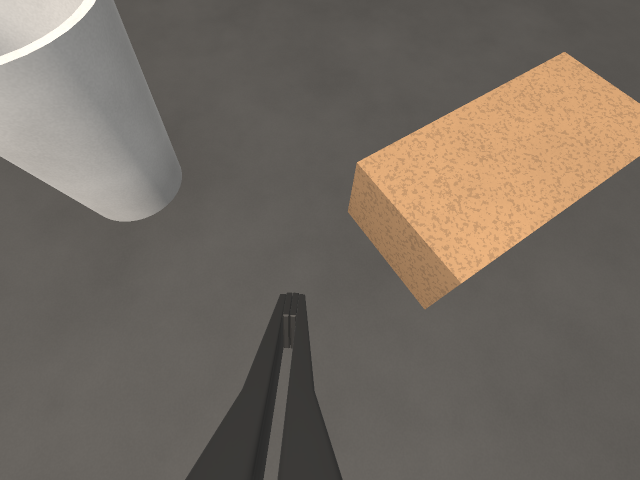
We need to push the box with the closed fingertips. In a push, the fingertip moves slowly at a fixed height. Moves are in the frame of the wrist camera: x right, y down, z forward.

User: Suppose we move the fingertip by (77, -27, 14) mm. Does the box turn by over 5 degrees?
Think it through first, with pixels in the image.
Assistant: The push goes from (293, 308) to (461, 243).
In the image, it goes mostly right.
The center of mass is at (498, 174). Projected to the push's height, it's at (489, 183).
The push's line passes below the center of mass.
Pushing right, below the center of mass, turns it counterclockwise.
Answer: Yes
